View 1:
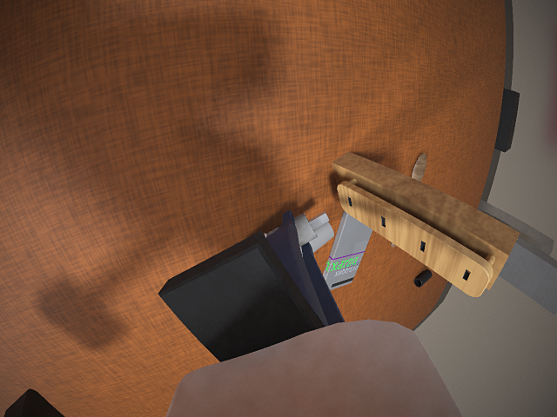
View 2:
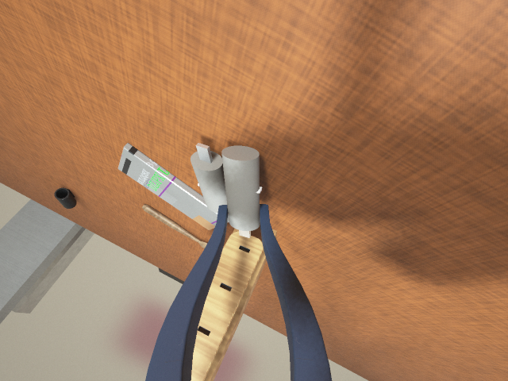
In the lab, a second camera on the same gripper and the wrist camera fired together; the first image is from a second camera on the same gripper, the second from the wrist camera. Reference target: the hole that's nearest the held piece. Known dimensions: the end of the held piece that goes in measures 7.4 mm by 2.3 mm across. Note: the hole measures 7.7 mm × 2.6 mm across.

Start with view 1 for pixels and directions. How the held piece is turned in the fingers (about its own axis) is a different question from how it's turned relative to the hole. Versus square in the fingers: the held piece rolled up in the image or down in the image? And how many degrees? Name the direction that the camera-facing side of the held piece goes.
23° down
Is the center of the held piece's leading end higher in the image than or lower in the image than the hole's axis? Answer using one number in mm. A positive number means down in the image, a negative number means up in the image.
-1.9
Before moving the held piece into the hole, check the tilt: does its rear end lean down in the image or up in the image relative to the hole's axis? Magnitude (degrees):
7° up
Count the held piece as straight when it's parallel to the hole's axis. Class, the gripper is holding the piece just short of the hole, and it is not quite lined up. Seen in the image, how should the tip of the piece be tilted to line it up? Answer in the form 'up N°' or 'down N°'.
up 7°
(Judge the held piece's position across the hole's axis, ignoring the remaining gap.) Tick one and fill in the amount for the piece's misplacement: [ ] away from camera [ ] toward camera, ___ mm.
Away from camera, 1.7 mm
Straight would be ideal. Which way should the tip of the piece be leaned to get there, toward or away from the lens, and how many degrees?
Away from the lens, 18°
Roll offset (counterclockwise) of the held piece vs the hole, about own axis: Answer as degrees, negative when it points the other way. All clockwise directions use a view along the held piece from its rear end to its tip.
+3
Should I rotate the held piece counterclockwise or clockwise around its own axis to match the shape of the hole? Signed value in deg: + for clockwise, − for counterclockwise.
+3
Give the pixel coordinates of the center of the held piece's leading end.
(327, 215)
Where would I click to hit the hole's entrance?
(350, 202)
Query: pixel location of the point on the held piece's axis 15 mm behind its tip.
(306, 227)
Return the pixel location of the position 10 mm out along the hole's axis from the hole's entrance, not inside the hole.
(339, 210)
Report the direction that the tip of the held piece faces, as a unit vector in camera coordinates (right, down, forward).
[0.86, -0.50, -0.10]
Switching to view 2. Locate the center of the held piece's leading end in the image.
(245, 235)
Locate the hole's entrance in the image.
(244, 249)
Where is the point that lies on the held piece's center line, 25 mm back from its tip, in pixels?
(243, 206)
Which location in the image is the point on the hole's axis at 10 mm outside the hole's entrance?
(243, 243)
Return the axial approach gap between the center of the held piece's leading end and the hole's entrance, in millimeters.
18.3
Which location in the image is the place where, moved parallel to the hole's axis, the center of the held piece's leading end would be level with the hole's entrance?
(245, 246)
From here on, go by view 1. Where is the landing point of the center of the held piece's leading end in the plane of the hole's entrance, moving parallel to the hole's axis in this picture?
(347, 200)
